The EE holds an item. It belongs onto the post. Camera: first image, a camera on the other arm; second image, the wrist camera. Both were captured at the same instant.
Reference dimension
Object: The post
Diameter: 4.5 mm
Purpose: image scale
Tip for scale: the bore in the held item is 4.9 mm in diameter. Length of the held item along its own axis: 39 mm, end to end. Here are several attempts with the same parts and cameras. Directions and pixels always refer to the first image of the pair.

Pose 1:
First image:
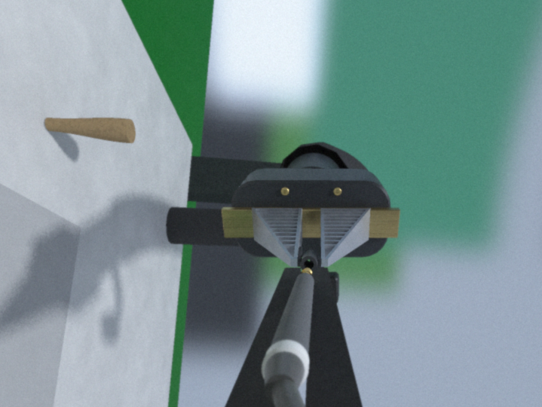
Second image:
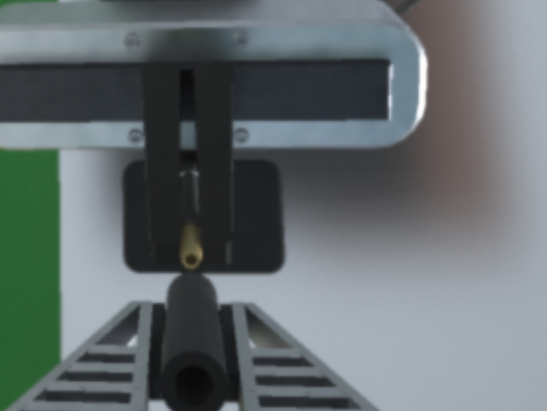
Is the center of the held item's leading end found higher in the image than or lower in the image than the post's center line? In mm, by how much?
0 mm
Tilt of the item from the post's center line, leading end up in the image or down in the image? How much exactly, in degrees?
0.0 degrees
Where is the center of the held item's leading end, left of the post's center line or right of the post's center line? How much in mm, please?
0 mm
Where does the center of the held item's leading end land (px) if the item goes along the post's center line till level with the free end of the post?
(307, 272)

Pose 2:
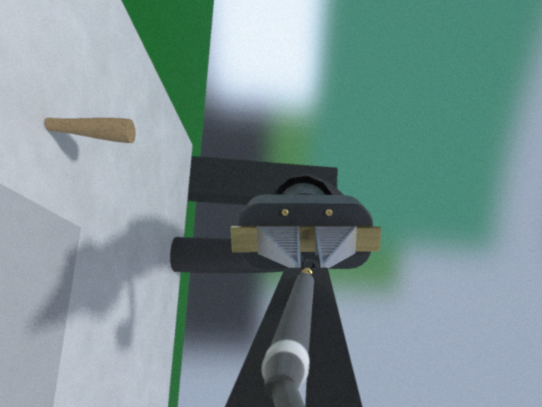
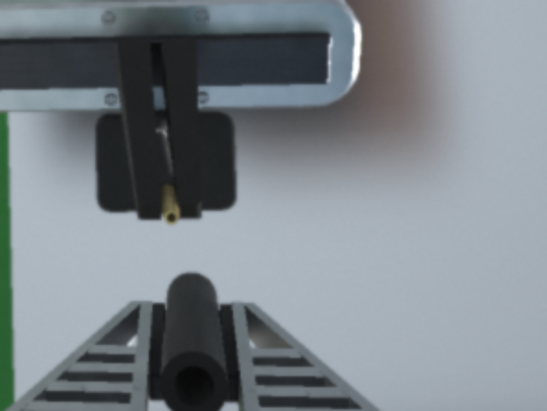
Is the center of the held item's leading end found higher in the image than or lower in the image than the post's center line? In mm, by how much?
Lower, 6 mm
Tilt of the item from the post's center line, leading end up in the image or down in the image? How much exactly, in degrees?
Up, 5.2 degrees
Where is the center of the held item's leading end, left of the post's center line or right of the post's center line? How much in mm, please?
0 mm
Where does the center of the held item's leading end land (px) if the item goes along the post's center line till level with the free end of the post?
(307, 286)
